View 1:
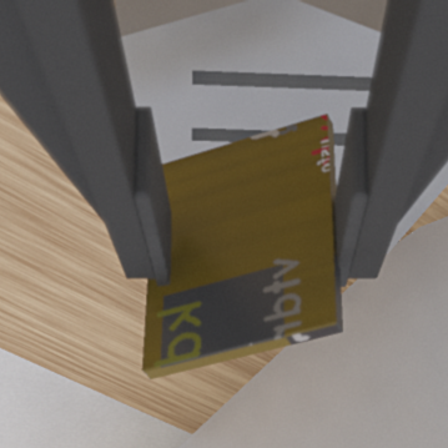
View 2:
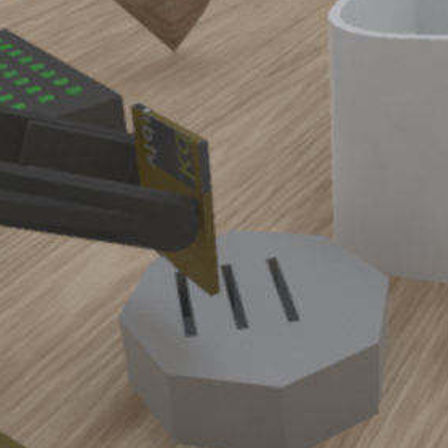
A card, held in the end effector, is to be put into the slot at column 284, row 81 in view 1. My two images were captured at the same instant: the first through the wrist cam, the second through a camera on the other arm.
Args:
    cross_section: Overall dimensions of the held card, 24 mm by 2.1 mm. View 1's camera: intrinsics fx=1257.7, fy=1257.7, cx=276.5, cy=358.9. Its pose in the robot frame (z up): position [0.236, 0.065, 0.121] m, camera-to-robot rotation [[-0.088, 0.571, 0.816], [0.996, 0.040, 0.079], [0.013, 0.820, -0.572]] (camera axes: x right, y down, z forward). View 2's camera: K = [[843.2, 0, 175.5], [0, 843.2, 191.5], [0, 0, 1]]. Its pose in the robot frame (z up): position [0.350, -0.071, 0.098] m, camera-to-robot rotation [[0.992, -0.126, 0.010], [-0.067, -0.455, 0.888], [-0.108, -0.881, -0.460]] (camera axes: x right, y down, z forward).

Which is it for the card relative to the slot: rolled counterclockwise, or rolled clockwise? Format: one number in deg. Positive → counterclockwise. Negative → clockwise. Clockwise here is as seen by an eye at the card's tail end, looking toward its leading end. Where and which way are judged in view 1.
26
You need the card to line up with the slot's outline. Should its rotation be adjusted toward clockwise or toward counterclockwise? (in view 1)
It should be adjusted toward clockwise.
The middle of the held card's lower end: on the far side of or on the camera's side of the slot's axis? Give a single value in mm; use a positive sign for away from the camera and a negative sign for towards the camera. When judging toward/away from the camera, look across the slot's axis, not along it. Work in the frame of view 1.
0
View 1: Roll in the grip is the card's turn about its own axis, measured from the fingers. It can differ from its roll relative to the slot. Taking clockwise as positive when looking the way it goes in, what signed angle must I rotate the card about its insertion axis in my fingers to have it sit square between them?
24°
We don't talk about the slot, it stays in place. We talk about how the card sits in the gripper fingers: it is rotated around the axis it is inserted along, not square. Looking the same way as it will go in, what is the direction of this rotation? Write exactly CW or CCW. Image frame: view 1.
CCW
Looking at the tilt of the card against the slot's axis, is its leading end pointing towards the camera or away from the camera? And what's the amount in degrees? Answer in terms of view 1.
Towards, 1 degree
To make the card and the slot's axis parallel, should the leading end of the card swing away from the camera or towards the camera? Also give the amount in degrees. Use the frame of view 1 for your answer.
Away, 1 degree
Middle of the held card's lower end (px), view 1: (241, 144)
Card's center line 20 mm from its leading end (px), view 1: (241, 268)
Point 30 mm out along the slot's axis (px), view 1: (288, 255)
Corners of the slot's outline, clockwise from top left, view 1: (192, 70), (376, 77), (374, 91), (192, 84)
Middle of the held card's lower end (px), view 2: (182, 268)
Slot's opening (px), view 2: (185, 301)
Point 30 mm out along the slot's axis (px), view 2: (169, 176)
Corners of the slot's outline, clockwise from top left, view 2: (174, 271), (185, 270), (197, 335), (185, 337)
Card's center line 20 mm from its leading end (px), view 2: (173, 179)
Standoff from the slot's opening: 12 mm
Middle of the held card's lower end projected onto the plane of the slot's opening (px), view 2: (188, 317)
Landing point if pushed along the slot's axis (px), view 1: (242, 79)
